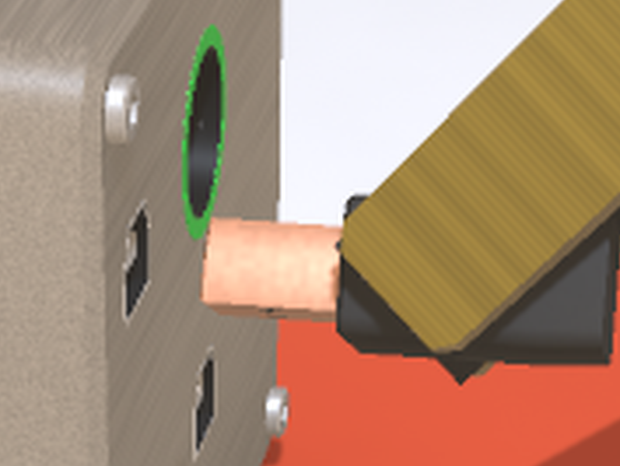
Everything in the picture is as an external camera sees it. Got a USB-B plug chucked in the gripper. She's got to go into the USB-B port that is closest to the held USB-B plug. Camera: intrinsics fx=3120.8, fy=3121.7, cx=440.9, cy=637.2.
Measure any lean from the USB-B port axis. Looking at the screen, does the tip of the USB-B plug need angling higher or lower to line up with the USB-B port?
Higher
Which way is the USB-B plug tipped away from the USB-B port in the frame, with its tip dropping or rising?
dropping
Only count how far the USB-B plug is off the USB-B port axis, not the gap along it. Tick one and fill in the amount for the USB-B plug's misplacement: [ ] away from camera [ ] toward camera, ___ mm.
Toward camera, 4 mm
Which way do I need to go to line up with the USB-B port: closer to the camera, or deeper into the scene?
Deeper into the scene.
